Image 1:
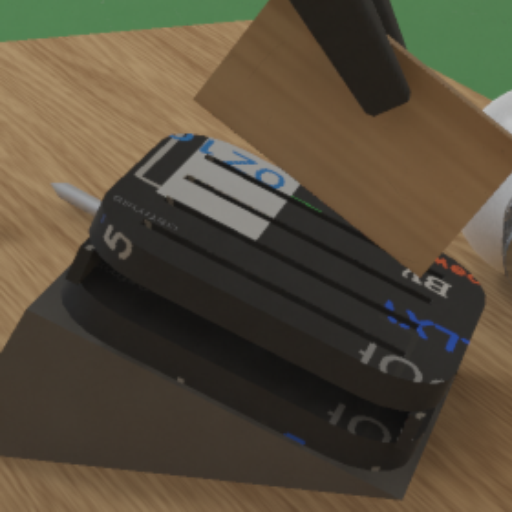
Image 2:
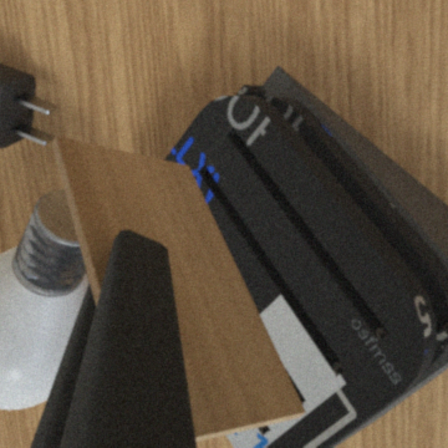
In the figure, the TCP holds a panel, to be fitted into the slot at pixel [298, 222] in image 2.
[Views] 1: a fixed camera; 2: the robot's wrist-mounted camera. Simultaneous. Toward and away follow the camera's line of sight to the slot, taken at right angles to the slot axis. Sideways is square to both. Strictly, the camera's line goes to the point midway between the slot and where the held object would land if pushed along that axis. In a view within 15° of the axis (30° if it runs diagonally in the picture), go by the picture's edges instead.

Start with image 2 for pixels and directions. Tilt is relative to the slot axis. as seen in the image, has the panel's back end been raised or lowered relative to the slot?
it's been raised.

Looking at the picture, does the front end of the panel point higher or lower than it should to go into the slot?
lower

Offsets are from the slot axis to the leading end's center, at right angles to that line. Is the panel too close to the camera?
No.

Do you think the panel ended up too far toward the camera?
No
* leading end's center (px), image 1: (308, 187)
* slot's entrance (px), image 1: (274, 287)
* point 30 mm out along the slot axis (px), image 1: (330, 172)
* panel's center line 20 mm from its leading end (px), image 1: (359, 125)
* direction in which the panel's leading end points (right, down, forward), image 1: [-0.61, 0.69, 0.39]
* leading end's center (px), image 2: (235, 272)
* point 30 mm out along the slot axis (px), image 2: (221, 244)
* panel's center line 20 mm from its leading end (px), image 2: (171, 268)
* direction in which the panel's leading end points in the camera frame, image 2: [0.69, 0.27, 0.67]
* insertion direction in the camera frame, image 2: [0.66, 0.04, 0.75]
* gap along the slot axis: 21.0 mm
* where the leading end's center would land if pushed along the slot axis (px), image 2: (287, 253)
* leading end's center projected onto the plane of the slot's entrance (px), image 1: (269, 266)
